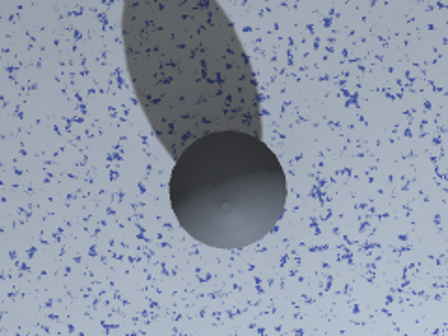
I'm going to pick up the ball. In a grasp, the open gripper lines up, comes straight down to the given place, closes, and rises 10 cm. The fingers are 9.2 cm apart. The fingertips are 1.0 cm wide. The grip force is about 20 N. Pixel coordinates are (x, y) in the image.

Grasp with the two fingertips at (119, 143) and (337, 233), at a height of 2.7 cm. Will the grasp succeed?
Yes
